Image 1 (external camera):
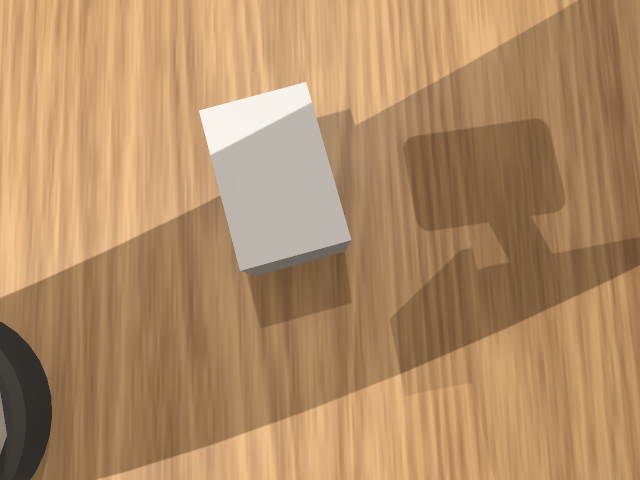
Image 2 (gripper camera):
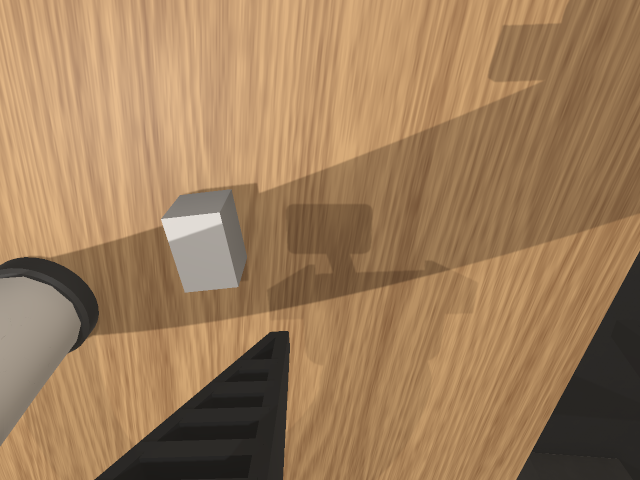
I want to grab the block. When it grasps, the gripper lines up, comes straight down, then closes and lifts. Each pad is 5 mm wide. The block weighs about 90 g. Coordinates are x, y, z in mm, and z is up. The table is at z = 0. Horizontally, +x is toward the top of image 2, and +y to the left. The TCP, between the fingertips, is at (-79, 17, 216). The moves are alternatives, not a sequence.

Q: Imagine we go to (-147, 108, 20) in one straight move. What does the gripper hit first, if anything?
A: The block

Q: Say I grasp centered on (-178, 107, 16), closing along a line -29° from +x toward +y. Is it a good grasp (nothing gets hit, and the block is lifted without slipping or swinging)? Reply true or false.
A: false

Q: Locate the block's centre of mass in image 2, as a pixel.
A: (208, 240)
